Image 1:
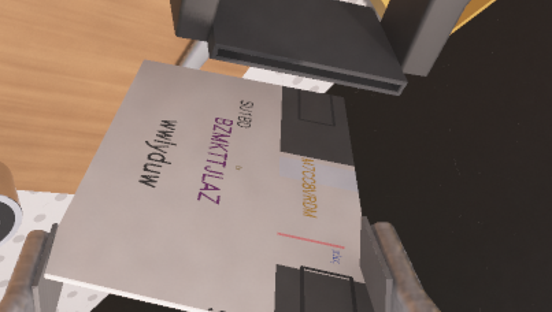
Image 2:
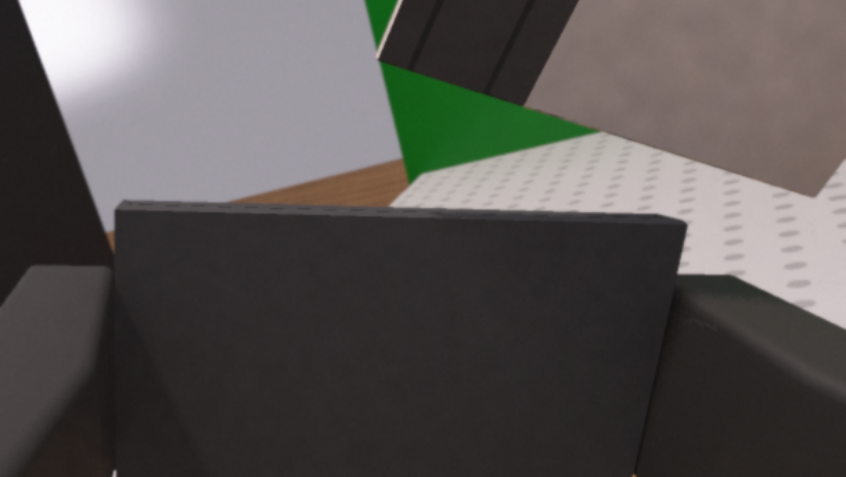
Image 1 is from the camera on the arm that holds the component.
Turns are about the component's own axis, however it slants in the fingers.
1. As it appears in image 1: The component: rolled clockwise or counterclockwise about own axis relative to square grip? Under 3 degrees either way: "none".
Clockwise
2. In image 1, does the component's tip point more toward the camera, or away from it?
Away
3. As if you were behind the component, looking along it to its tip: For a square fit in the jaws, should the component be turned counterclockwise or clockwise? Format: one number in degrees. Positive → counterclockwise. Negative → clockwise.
10
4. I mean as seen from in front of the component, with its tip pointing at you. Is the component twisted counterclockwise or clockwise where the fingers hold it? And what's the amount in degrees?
Counterclockwise, 10 degrees
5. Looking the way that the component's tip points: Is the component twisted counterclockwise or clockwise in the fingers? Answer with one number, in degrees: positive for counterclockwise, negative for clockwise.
-10
